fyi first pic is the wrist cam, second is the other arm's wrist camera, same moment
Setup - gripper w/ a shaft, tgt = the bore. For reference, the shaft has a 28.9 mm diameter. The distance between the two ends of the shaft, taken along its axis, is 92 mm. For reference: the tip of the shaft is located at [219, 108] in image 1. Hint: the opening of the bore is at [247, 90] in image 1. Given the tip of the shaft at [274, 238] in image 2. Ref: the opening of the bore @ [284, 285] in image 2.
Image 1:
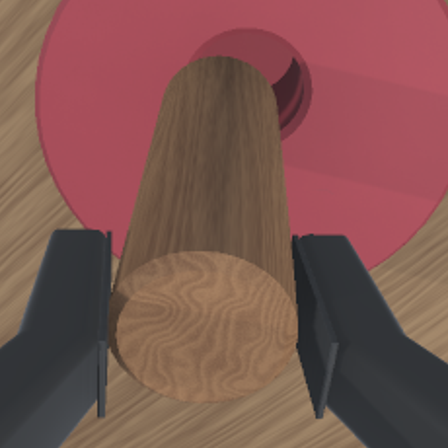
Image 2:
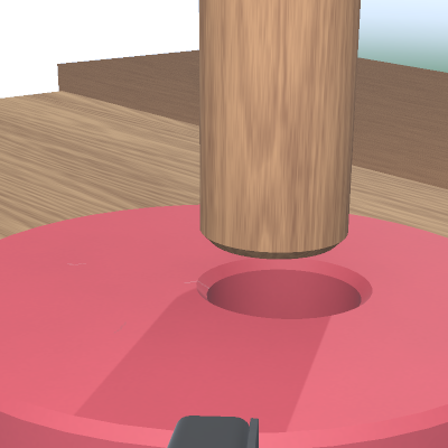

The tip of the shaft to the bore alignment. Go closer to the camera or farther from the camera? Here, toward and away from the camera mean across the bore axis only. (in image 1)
Closer
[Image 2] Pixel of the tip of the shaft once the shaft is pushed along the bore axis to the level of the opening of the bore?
[273, 273]
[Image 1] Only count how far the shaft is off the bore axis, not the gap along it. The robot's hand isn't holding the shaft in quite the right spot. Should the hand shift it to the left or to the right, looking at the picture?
It should shift it to the right.
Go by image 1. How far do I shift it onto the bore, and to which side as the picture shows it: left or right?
7 mm to the right
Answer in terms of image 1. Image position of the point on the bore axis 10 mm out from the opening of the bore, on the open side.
[247, 104]
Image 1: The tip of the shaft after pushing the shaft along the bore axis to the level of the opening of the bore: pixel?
[220, 98]
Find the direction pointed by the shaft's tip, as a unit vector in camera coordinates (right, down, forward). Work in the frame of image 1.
[0.13, -0.44, 0.89]
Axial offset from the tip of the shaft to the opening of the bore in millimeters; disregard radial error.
7 mm
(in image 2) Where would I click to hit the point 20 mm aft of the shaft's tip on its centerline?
[276, 136]
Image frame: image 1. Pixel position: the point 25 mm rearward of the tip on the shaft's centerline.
[216, 149]
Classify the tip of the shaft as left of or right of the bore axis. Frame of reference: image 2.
Left
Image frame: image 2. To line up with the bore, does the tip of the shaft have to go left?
No
